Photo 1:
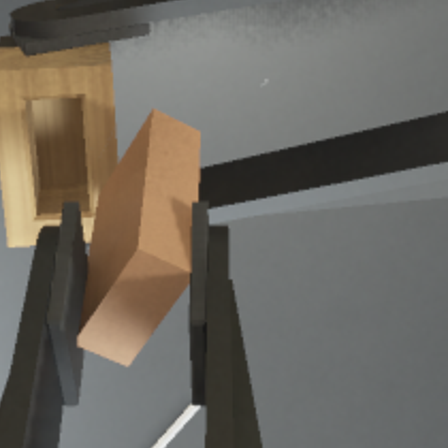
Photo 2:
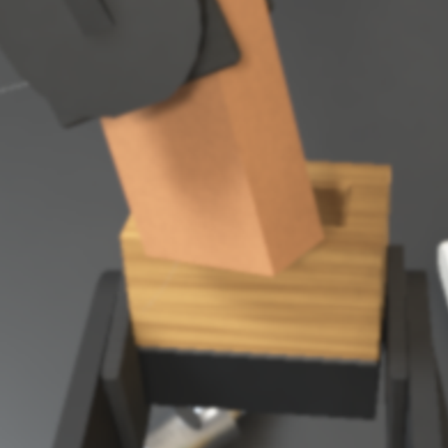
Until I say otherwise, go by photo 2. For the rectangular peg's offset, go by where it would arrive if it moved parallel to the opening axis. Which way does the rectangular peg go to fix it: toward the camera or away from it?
Away from the camera, 14.4 mm.
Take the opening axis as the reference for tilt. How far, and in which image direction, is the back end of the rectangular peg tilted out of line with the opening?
12° to the left
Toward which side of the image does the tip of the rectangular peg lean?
Right
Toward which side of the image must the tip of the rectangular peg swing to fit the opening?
Left
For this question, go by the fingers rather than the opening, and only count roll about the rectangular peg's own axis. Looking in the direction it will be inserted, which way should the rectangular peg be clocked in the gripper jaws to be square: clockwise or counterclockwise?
Counterclockwise
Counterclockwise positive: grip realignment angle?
+31°
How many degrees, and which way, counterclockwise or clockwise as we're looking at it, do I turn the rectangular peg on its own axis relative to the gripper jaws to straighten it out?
31 degrees counterclockwise
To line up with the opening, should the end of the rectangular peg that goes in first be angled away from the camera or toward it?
away
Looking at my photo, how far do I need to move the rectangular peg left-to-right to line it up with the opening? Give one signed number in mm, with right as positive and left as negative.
+3.8 mm
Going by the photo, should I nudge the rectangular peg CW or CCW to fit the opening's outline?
Nudge it 31° CCW.
